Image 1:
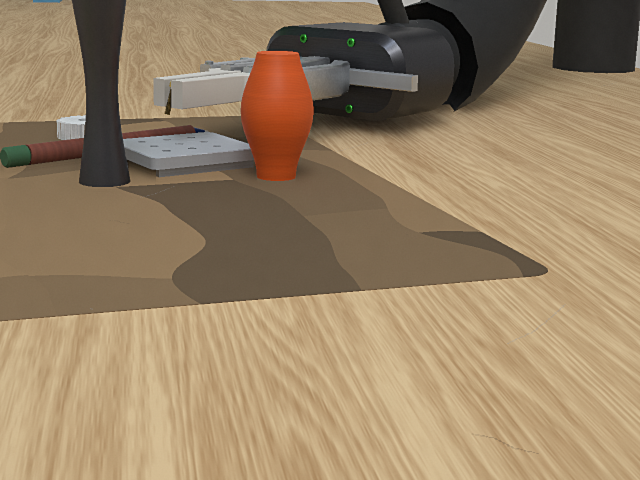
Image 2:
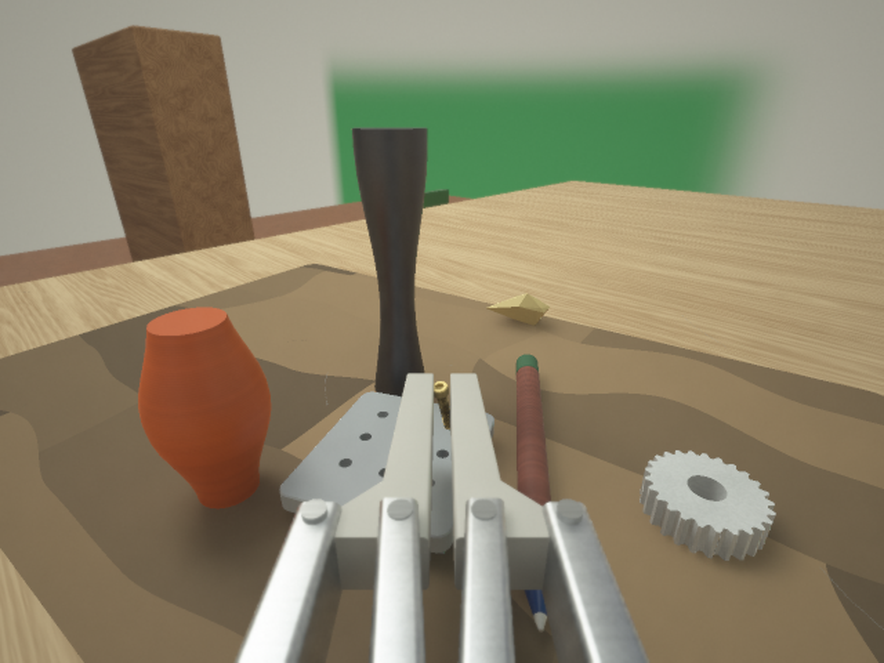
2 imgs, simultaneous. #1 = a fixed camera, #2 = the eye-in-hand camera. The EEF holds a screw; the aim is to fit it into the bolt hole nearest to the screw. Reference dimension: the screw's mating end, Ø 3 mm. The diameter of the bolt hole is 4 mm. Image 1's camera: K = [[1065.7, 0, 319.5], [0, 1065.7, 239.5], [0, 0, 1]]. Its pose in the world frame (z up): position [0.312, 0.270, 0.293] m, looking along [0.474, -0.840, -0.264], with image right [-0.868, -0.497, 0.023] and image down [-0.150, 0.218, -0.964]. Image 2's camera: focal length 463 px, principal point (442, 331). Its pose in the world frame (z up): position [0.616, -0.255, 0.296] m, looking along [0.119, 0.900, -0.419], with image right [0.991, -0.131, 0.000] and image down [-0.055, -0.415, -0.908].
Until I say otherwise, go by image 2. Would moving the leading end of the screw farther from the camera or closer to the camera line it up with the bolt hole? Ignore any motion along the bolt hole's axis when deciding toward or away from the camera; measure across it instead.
farther

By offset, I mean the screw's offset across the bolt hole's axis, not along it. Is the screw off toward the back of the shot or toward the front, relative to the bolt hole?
Toward the front

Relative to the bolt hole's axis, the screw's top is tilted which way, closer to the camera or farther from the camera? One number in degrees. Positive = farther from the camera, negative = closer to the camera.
-11

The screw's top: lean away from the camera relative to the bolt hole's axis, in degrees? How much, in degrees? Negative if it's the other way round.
-11

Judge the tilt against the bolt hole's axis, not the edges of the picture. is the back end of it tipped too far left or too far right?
left

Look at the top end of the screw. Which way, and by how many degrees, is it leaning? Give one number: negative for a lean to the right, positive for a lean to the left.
+10°

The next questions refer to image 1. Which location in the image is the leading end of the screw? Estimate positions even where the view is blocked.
(166, 114)

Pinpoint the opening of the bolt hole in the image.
(166, 139)

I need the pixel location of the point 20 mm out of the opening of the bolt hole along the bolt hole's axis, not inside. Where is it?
(166, 98)

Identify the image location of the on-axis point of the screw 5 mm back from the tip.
(169, 104)

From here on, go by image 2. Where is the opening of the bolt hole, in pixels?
(442, 453)

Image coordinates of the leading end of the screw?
(449, 426)

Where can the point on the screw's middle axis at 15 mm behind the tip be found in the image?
(440, 389)

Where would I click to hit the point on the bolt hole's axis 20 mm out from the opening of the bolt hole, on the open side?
(442, 399)

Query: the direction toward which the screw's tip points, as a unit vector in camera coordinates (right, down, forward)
[0.17, 0.80, 0.57]

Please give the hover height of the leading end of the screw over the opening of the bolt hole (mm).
12.0 mm

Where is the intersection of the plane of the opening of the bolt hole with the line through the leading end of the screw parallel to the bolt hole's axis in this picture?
(448, 458)

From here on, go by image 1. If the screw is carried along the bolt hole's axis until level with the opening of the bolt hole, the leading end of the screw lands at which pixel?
(167, 138)
